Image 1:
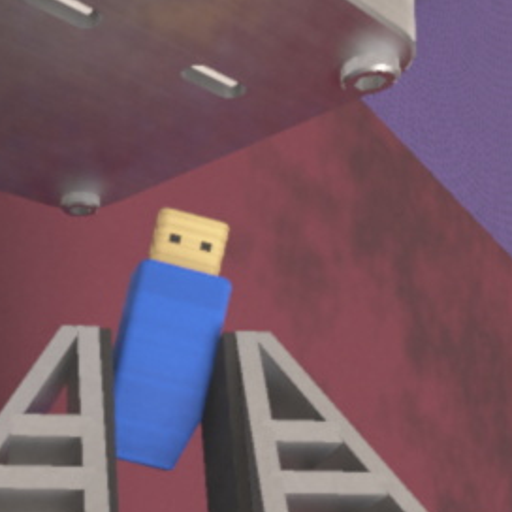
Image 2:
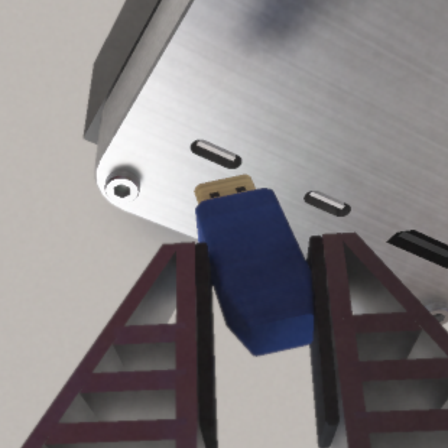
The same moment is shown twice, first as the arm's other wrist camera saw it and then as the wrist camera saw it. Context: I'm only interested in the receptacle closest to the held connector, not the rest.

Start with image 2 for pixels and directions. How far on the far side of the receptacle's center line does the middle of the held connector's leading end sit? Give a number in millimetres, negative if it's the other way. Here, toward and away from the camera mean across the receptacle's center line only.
-5.6
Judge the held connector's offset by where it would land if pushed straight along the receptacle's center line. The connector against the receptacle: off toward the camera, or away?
toward the camera
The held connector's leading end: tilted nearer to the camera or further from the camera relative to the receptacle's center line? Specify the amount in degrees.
Further, 3.9°
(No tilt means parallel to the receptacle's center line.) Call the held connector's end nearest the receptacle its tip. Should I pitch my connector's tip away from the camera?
No.
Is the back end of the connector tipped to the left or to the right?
right
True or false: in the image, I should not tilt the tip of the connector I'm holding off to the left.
True
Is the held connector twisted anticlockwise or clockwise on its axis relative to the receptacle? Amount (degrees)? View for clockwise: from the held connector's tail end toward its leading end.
Anticlockwise, 33.8°
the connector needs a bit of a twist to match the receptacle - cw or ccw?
cw
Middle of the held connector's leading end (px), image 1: [194, 218]
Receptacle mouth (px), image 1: [214, 82]
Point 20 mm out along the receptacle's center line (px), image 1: [216, 258]
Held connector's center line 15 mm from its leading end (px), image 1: [165, 343]
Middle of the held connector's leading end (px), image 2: [222, 184]
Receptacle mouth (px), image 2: [216, 154]
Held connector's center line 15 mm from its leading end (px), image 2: [250, 255]
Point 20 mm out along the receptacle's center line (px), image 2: [218, 247]
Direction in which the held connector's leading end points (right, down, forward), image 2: [-0.19, -0.72, 0.66]
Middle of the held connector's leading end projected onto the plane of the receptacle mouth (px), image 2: [220, 124]
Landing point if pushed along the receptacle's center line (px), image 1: [193, 106]
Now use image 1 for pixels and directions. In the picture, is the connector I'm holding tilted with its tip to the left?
No
